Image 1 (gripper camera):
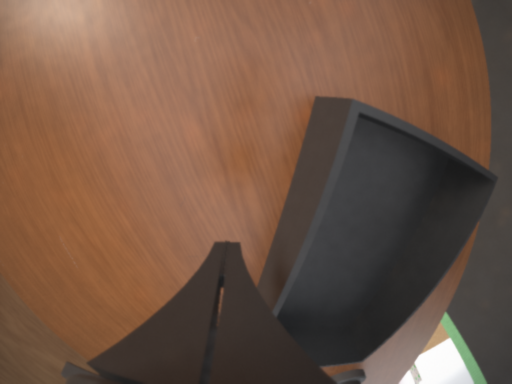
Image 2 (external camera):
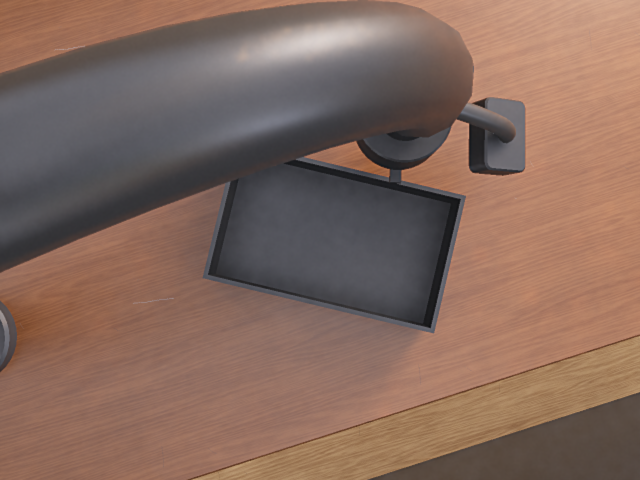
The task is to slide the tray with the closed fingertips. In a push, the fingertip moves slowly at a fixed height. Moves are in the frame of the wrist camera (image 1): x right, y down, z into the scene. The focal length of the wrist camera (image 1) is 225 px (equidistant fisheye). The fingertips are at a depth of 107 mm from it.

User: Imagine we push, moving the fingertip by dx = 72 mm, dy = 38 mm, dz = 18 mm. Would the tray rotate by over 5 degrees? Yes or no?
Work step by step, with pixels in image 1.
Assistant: The push goes from (227, 247) to (346, 293).
In image 1, it goes mostly right.
The center of mass is at (352, 269). Projected to the push's height, it's at (365, 295).
The push's line passes through the center of mass.
Pushing right, through the center of mass, slides it with almost no turn.
Answer: No
